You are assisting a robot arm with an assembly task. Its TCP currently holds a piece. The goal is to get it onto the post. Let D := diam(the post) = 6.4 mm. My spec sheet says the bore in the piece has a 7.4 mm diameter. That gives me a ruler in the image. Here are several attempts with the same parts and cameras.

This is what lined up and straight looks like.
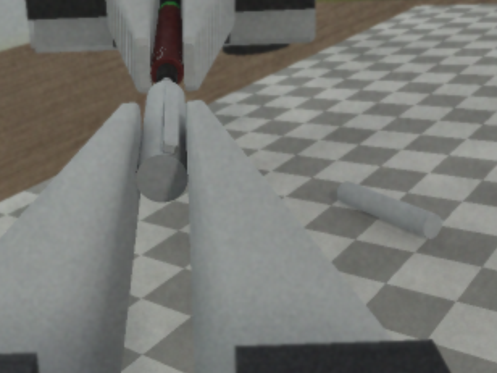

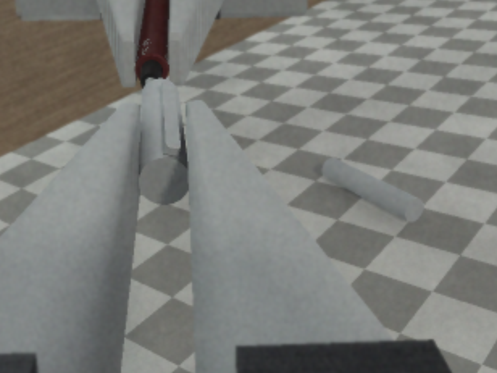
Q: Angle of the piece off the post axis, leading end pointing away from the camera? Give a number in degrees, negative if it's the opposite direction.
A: 5

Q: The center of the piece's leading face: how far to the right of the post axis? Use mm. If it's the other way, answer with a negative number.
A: 3

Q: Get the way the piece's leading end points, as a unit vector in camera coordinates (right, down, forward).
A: [-0.04, -0.30, 0.95]

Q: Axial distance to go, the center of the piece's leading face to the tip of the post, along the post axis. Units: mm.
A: 4 mm

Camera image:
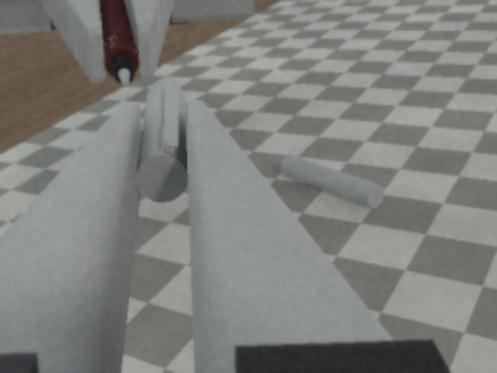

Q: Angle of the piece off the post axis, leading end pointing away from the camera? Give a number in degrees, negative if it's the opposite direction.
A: 4

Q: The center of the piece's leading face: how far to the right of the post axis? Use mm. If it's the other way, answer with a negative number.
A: 9

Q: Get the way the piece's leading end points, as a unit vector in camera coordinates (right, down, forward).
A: [0.00, -0.28, 0.96]

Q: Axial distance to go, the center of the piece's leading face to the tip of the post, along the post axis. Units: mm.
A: 3 mm

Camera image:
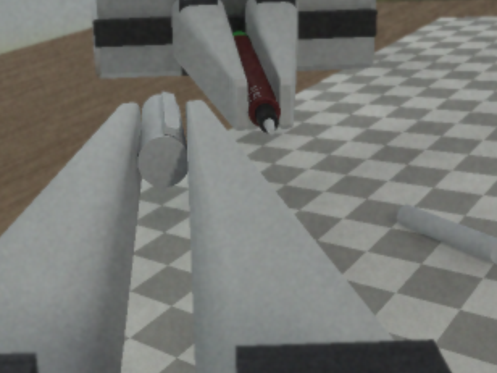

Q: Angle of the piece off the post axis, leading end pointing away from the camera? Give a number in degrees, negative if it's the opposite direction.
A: 8

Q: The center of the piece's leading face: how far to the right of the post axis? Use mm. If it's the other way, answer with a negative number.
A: -29

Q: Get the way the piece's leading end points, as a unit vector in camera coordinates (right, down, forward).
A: [-0.03, -0.14, 0.99]

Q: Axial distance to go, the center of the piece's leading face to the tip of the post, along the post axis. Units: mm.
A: 13 mm

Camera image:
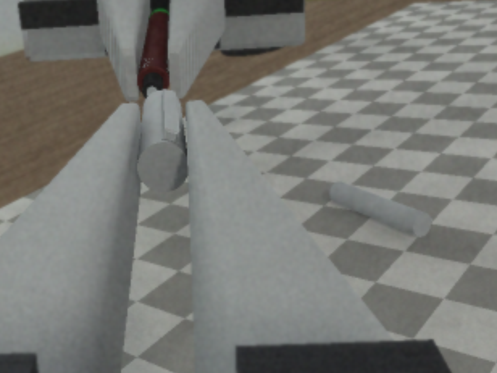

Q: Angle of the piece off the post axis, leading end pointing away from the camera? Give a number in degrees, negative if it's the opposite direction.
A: 6

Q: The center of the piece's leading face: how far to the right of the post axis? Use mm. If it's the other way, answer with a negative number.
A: 3

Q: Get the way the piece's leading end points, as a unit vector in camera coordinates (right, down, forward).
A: [-0.02, -0.18, 0.98]

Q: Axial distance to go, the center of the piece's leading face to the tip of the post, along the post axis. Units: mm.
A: 12 mm

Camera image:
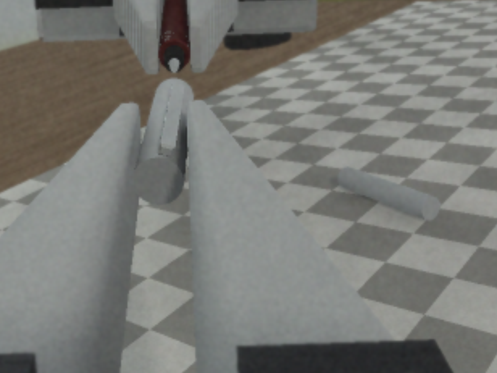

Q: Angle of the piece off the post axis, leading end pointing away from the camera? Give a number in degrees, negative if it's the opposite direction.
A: -1

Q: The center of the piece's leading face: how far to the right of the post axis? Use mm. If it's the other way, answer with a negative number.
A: 0

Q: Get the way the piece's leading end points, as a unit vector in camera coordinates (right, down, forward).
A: [0.06, -0.30, 0.95]

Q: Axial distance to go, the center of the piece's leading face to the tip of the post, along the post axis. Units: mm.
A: 17 mm

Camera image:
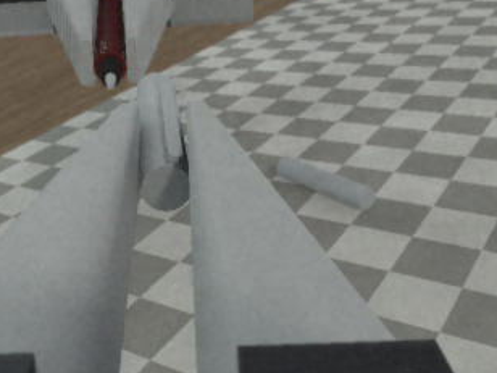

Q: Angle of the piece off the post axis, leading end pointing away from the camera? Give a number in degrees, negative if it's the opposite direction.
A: -2

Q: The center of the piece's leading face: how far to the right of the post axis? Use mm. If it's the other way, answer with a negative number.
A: 12

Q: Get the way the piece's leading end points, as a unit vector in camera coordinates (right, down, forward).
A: [-0.07, -0.36, 0.93]

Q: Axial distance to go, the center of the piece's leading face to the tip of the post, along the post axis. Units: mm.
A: 12 mm

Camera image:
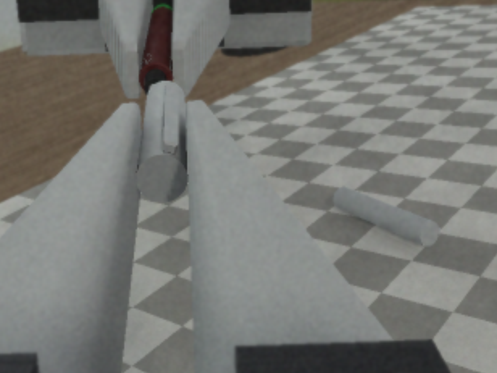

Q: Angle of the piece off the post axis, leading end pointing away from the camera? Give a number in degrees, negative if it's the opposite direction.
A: 0

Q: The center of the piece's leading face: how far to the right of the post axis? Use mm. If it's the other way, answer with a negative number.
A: 3

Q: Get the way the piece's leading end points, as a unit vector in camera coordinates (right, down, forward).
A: [0.00, -0.28, 0.96]

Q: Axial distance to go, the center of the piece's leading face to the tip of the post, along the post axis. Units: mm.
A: 3 mm
